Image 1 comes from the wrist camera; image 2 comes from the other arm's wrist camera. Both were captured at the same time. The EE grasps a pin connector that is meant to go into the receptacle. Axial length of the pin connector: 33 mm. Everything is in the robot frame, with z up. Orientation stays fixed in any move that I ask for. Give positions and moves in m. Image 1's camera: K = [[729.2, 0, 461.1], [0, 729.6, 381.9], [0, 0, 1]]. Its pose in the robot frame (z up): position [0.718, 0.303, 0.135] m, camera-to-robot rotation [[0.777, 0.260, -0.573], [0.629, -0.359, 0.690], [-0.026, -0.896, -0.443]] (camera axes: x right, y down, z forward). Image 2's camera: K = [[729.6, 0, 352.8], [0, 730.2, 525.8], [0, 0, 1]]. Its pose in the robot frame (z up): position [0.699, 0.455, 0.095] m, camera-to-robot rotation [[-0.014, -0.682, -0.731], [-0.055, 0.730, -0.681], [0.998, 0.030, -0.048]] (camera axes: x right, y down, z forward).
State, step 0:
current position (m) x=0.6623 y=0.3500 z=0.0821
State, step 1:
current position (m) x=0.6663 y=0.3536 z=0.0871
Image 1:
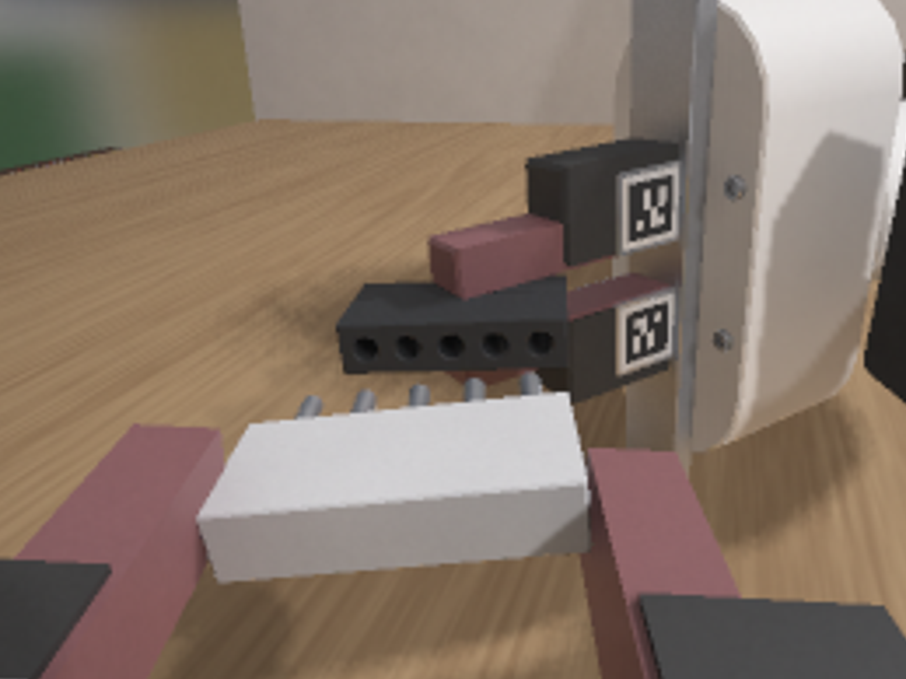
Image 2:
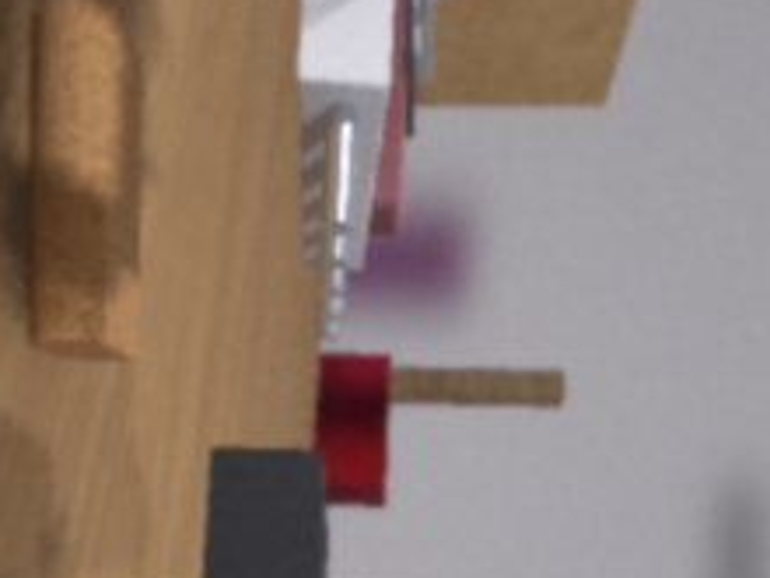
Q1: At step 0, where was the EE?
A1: x=0.6623 y=0.3500 z=0.0821
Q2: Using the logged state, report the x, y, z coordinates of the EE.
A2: x=0.6663 y=0.3536 z=0.0871
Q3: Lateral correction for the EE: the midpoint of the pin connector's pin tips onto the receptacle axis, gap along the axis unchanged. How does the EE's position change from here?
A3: x=0.0007 y=0.0005 z=-0.0047
